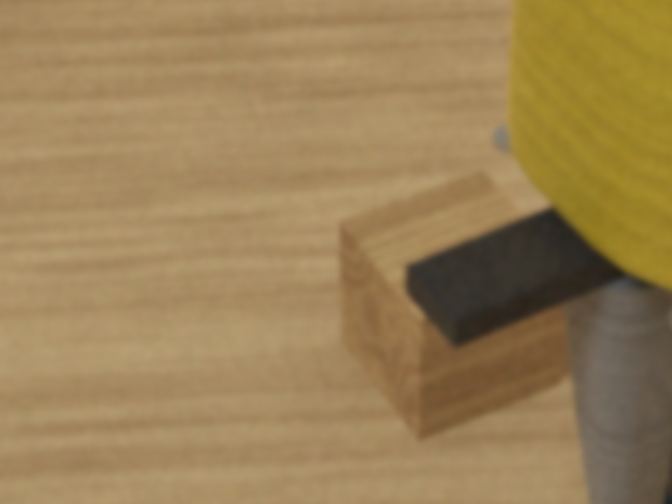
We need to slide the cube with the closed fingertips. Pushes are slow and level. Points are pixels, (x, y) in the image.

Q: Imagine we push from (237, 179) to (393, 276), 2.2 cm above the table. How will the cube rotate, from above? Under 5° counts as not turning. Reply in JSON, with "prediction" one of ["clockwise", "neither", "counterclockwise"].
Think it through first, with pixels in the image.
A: In the image, it goes mostly right.
The center of mass is at (451, 304). Projected to the push's height, it's at (452, 270).
The push's line passes below the center of mass.
Pushing right, below the center of mass, turns it counterclockwise.
Answer: {"prediction": "counterclockwise"}
